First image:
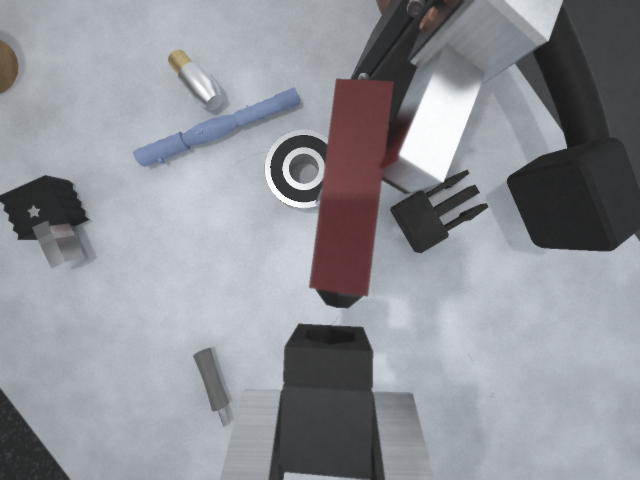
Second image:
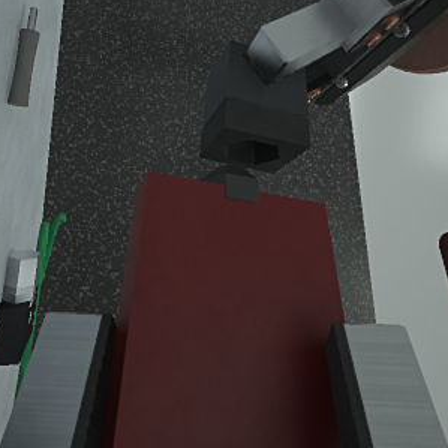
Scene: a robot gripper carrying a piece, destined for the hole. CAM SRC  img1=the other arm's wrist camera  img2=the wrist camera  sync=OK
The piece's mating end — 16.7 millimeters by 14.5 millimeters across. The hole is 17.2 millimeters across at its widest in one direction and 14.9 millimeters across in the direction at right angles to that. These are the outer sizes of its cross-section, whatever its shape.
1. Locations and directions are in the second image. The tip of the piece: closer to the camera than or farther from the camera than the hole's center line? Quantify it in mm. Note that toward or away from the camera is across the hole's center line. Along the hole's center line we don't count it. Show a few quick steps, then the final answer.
The second image: tip at [229, 171], hole at [251, 152]
The first image: tip at [337, 305], hole at [329, 335]
Let g be the gap along the axis, d the offset away from the second image's camera, and s the offset to the right in the second image
s ≈ -5.6 mm
In the second image it looks 5.0 mm out along the axis: 0.91 g + 0.41 d + 0.01 s = 5.0
In the first image it looks 2.2 mm across the axis (right is positive): -0.94 d + 0.35 s = 2.2
Solving: g = 7.5 mm, d = -4.4 mm
Answer: closer, 4.4 mm
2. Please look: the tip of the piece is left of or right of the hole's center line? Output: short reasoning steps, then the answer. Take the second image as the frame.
Tip at [229, 171], hole at [251, 152]
Gap along the axis ≈ 7.5 mm
Pushed straight in, it lands at [231, 144]
Its miss has a component of 20.5 px left
Scale that way ≈ 3.67 px/mm
Offset = 20.5 / 3.67 = 5.6 mm
Answer: left
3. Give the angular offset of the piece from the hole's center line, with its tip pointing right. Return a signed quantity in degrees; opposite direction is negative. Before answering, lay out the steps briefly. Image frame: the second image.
Tip at [229, 171]
50 mm back along its center line: [233, 425]
If it were straight, that would be at [216, 421]
The difference has a component of 17.8 px right
At about 5.45 px/mm, that's 17.8 / 5.45 = 3.3 mm
Its rear end leans asin(3.3 / 50) = 4° that way, so its tip points left
Answer: -4
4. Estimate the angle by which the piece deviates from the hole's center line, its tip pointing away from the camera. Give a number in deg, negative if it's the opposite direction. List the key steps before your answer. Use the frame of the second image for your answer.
If it were straight, the piece would be seen about 69° from end-on
It's seen about 64° from end-on
Its rear end leans 69 - 64 = 5° closer to the camera, so its tip points farther from the camera
Answer: 5
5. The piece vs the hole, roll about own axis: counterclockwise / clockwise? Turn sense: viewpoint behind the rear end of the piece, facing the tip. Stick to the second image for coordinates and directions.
clockwise
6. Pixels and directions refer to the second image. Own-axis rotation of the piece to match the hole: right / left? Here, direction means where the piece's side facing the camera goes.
left
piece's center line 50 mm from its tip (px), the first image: [356, 152]
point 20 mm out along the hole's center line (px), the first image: [331, 266]
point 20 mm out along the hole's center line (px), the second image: [249, 226]
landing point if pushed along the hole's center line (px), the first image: [336, 329]
